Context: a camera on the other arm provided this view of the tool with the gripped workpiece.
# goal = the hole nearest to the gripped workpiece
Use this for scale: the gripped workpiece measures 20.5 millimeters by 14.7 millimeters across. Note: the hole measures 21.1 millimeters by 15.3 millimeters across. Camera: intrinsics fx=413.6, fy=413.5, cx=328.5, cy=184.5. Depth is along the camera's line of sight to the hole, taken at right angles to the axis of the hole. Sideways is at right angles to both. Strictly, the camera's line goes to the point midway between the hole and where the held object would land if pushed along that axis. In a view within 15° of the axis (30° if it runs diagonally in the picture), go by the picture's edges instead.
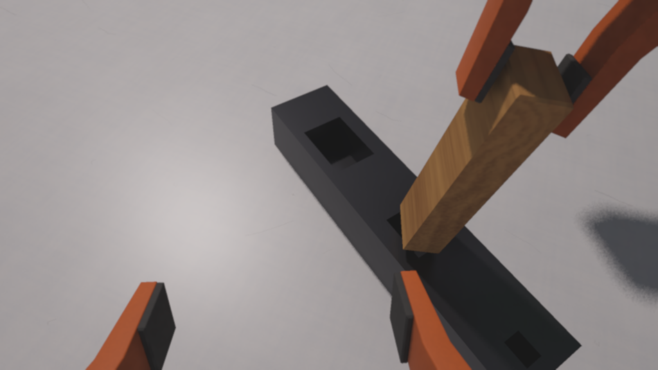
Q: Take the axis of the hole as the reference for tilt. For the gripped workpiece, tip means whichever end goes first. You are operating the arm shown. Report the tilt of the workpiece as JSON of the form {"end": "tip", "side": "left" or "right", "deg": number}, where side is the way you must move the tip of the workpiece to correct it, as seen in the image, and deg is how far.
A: {"end": "tip", "side": "right", "deg": 8}
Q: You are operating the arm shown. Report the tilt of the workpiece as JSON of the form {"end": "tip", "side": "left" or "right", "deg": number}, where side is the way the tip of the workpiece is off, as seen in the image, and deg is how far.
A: {"end": "tip", "side": "left", "deg": 8}
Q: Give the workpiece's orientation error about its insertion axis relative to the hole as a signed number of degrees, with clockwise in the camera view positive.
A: 36°
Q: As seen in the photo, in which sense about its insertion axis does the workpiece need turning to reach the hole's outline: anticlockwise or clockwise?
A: anticlockwise
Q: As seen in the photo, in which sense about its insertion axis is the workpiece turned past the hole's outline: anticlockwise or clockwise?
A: clockwise
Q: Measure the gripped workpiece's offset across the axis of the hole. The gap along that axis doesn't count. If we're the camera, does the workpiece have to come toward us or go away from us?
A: away from us
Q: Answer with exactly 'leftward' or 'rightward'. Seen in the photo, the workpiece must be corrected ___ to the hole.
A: leftward
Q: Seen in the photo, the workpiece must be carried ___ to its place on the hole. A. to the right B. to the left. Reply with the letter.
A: B
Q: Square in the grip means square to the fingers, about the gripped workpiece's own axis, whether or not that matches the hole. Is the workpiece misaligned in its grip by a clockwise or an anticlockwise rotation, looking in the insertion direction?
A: Anticlockwise
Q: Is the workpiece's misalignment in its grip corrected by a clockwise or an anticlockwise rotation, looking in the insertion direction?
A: Clockwise
